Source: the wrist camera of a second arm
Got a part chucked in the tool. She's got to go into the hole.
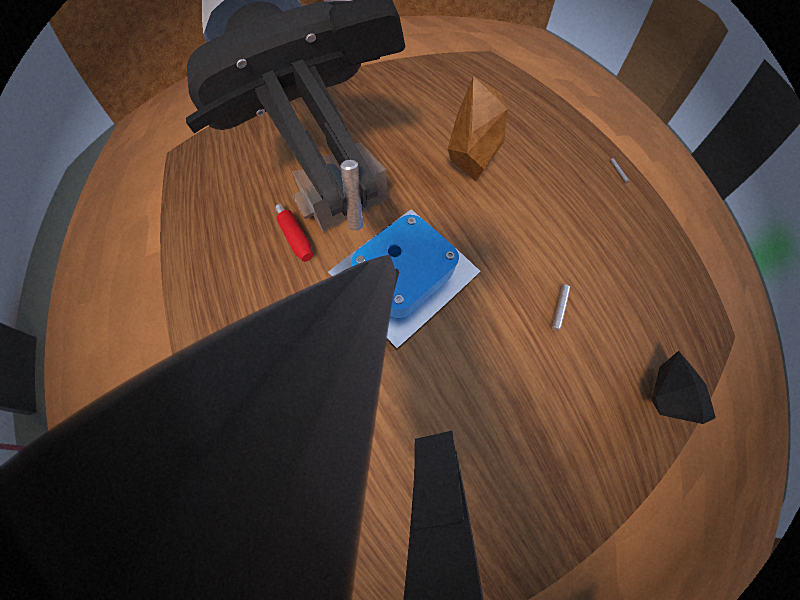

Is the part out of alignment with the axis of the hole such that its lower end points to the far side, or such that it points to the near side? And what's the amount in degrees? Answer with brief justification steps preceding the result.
If it were straight, the part would be seen about 36° from end-on
It's seen about 45° from end-on
Its top leans 45 - 36 = 9° to the far side, so its lower end points to the near side
=> Near side, 9°
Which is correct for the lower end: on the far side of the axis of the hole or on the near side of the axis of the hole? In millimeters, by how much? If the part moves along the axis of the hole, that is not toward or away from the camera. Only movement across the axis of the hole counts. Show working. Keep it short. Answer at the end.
Lower end at [355, 226], hole at [394, 250]
Gap along the axis ≈ 26.8 mm
Pushed straight in, it lands at [363, 258]
Its miss has a component of 3.8 px to the near side
Scale that way ≈ 1.81 px/mm
Offset = 3.8 / 1.81 = 2.1 mm
=> Near side, 2.1 mm
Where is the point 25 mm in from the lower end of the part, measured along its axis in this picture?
[350, 174]
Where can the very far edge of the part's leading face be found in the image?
[355, 222]
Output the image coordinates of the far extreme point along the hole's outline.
[393, 244]
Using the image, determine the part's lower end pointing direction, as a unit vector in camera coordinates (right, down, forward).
[-0.04, 0.48, 0.88]
